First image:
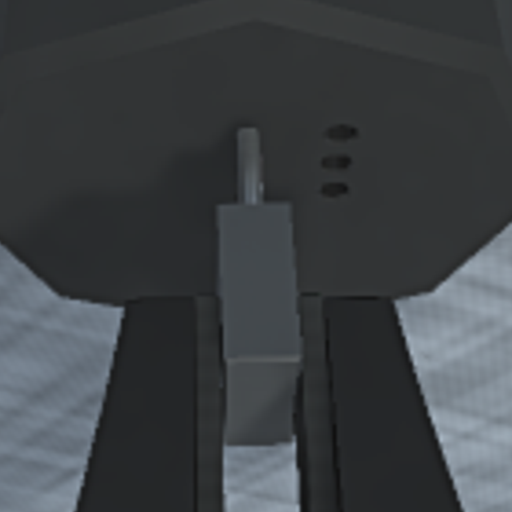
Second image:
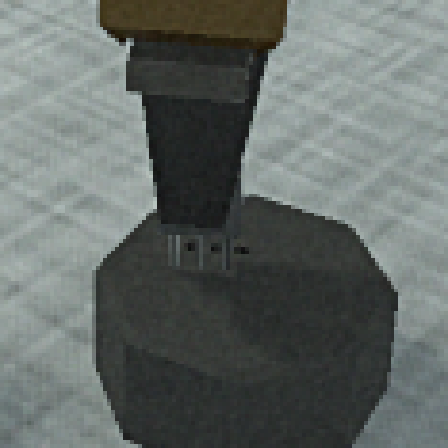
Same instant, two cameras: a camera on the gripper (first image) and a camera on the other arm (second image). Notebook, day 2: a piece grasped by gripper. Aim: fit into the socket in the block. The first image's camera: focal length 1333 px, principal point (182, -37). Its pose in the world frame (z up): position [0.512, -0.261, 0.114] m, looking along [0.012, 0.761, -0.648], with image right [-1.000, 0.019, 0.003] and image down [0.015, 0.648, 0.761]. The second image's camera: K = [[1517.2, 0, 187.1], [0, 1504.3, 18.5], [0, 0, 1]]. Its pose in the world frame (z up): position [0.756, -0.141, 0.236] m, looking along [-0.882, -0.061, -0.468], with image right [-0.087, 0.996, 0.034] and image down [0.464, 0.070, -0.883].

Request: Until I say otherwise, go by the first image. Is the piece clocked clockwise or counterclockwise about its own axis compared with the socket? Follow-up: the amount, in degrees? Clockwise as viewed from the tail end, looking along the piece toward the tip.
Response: 0°

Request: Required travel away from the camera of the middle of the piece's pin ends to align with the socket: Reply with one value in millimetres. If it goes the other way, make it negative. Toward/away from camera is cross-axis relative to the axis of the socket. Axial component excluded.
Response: 3.6

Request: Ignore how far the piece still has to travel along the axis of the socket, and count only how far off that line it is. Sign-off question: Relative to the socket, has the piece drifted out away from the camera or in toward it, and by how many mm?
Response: In toward the camera, 3.6 mm

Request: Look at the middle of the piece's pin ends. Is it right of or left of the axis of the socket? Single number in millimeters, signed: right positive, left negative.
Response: -8.5

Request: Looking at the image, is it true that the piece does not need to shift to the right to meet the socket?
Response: No
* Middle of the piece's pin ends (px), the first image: (246, 165)
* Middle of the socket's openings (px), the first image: (336, 164)
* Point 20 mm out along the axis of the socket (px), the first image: (355, 364)
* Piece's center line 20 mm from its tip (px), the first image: (258, 367)
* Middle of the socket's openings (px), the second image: (217, 248)
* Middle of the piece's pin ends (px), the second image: (200, 265)
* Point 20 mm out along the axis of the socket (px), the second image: (221, 168)
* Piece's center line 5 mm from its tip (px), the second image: (200, 245)
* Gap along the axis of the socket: 1.8 mm
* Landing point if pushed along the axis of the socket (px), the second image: (200, 272)
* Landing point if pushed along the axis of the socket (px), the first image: (246, 149)
